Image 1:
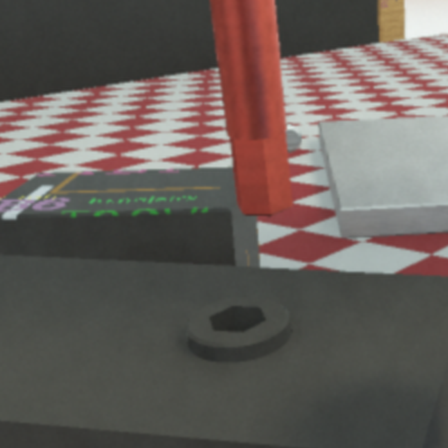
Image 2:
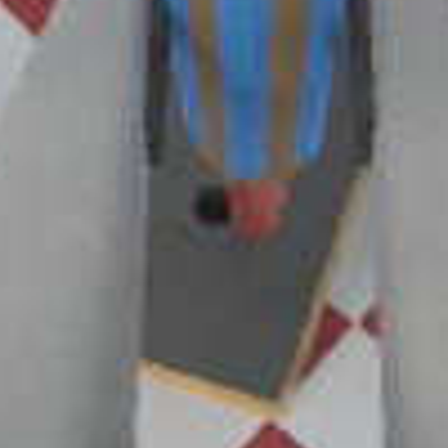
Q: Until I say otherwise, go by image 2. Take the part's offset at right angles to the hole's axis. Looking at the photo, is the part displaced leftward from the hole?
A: No
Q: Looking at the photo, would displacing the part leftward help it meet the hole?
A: Yes
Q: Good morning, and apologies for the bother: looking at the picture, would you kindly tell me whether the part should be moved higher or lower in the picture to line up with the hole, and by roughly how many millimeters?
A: Higher, by 4.6 mm
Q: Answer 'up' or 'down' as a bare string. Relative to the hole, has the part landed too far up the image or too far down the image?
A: down
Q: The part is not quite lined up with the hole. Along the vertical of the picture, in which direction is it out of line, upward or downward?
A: Downward
